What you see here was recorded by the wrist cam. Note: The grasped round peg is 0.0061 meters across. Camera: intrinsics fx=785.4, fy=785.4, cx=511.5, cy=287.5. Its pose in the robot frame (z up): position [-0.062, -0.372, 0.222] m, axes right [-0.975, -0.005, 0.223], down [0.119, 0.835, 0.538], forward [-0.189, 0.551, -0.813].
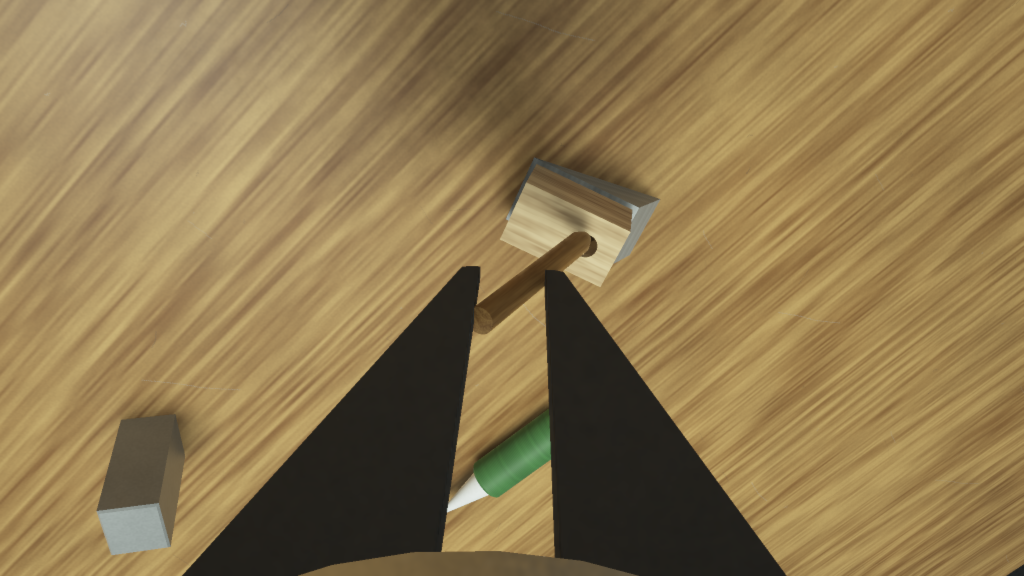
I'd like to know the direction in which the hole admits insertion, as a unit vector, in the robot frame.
[-0.38, 0.17, -0.91]
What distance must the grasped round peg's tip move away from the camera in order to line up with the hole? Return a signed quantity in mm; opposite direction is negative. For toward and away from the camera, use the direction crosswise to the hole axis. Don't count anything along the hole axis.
3.9
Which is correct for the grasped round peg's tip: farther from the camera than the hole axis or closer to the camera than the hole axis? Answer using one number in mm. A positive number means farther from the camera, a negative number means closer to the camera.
-3.9
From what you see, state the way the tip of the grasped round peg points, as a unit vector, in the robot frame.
[-0.64, 0.16, -0.75]
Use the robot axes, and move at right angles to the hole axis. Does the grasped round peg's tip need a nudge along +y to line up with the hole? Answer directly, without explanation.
Yes
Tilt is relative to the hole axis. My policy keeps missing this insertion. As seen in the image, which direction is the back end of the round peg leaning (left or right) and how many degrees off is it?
Left, 17 degrees
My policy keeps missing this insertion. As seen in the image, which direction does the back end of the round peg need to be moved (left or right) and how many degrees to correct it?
Right, 17 degrees
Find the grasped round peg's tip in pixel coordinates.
[583, 238]
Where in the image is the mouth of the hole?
[585, 245]
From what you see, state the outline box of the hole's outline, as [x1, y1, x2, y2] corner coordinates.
[572, 234, 597, 257]
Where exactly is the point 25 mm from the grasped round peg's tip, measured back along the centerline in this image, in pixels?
[544, 269]
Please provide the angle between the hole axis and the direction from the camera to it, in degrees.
21
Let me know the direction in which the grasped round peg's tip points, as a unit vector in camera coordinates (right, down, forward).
[0.45, -0.35, 0.82]
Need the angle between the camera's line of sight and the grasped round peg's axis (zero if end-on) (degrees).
28
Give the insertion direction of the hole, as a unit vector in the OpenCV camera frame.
[0.17, -0.39, 0.90]
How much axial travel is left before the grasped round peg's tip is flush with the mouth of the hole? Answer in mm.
5.4 mm
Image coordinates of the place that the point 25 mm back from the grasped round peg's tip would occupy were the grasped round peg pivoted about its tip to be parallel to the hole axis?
[574, 274]
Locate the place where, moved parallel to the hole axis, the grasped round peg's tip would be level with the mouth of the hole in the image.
[585, 232]
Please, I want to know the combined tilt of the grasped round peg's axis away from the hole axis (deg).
17
